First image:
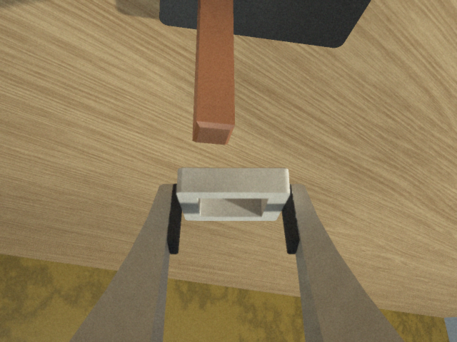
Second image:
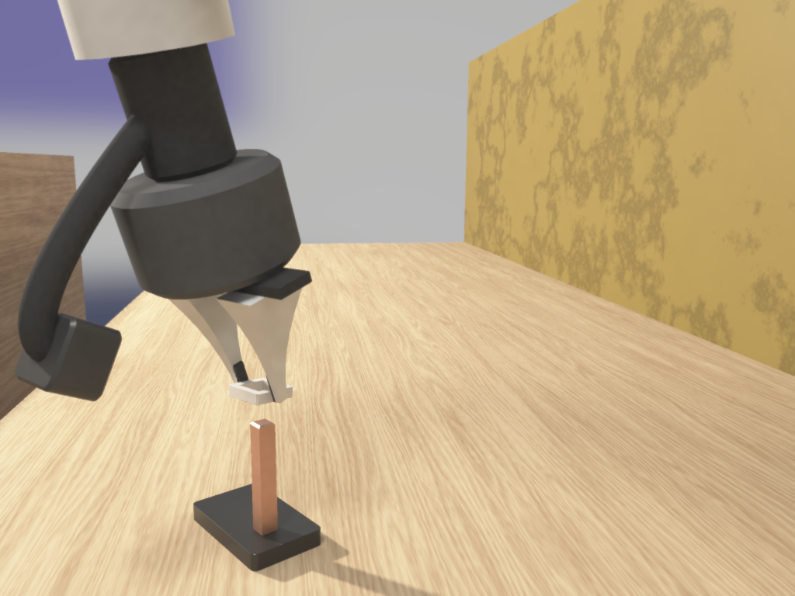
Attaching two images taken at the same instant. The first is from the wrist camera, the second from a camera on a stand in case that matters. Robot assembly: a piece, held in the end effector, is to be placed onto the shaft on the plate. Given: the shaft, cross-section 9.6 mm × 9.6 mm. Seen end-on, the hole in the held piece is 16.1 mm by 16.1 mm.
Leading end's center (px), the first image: x=231, y=185
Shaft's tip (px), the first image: x=212, y=136
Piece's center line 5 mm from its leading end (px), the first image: x=231, y=204
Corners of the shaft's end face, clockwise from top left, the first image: x=199, y=127, x=230, y=129, x=224, y=144, x=196, y=142
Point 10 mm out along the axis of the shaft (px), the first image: x=212, y=171
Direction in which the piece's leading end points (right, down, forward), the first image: [0.00, -0.93, 0.37]
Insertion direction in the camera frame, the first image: [0.00, -0.90, 0.43]
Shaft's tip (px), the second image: x=262, y=422
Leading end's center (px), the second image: x=260, y=396
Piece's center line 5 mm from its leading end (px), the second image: x=260, y=387
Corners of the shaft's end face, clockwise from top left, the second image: x=252, y=421, x=265, y=418, x=272, y=422, x=259, y=425
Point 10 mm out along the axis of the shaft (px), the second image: x=262, y=404
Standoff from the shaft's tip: 12 mm
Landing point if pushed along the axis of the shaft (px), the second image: x=261, y=418
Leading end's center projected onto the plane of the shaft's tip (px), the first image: x=231, y=142

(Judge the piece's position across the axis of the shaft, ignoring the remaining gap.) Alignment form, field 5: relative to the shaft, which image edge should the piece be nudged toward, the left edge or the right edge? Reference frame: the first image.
Left edge

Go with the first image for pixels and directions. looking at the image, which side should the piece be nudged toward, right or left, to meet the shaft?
left

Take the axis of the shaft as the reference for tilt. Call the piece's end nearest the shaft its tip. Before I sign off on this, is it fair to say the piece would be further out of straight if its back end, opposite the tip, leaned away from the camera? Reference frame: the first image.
Yes

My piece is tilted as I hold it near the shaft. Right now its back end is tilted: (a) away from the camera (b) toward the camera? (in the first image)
a

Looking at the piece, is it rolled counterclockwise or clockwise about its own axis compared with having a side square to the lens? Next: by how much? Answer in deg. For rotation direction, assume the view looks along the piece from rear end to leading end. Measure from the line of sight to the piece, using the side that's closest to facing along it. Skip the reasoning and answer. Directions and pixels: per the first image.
Clockwise, 2 degrees

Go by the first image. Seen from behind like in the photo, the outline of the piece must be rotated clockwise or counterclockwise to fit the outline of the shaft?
clockwise

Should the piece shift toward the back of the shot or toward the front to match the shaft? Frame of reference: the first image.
Toward the front

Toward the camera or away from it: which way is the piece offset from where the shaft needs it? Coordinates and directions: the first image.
Away

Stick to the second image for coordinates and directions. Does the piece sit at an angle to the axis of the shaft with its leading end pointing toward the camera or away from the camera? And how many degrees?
Toward, 2 degrees

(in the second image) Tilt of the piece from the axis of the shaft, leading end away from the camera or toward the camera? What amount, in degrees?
Toward, 2 degrees
